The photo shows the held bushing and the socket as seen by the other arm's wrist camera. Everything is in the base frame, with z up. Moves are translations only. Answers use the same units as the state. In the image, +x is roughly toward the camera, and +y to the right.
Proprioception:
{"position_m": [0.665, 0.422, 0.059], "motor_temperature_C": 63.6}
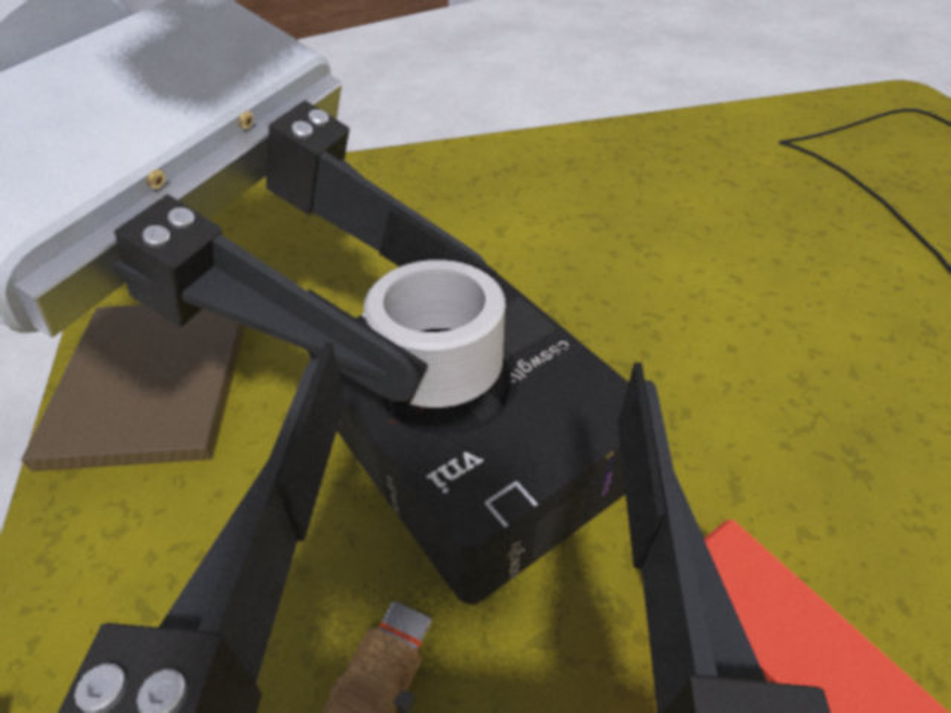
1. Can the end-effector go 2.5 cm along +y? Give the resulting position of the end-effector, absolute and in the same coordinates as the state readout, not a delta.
[0.665, 0.447, 0.059]
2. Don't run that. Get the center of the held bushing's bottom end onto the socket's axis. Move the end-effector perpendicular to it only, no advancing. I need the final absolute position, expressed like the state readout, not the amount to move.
[0.662, 0.424, 0.059]
